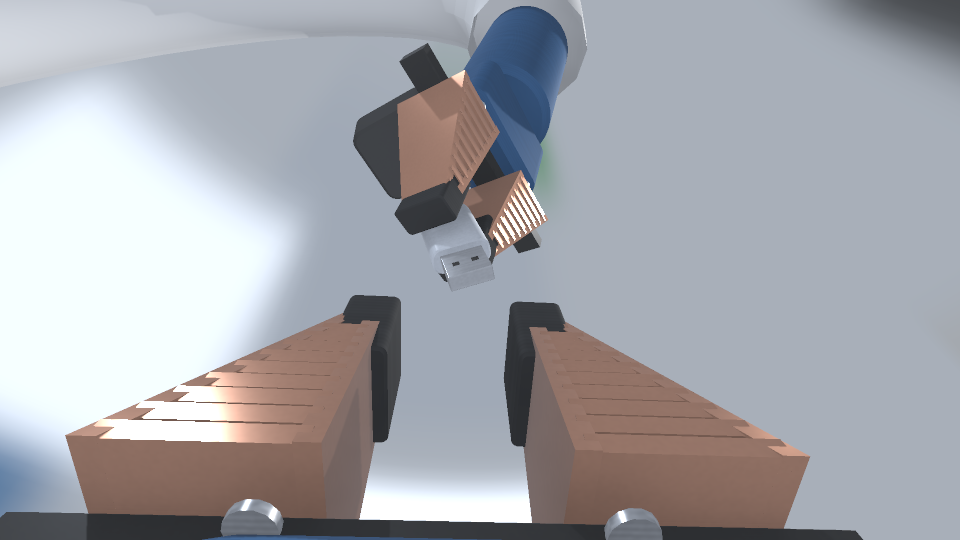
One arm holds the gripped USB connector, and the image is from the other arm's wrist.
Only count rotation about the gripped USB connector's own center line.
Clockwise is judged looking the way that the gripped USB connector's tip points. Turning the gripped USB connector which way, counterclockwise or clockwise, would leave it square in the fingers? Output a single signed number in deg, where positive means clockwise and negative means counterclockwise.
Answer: 19
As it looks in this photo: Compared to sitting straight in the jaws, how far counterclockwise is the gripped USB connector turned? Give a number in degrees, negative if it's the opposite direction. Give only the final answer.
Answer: -19
